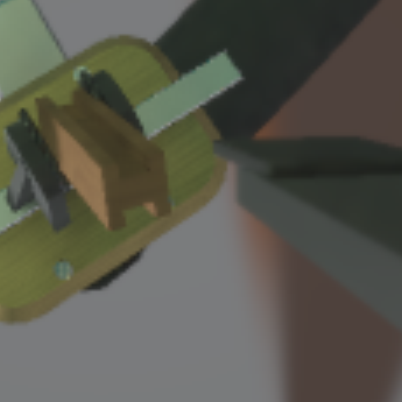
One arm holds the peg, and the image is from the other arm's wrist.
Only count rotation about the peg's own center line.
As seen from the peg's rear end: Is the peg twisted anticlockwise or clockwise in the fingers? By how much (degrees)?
anticlockwise, 19°

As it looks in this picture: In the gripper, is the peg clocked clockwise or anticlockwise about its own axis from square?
clockwise

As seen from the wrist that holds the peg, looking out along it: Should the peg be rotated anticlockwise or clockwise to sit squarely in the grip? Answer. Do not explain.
clockwise

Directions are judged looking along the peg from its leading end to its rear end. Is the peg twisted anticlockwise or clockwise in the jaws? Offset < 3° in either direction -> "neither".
clockwise
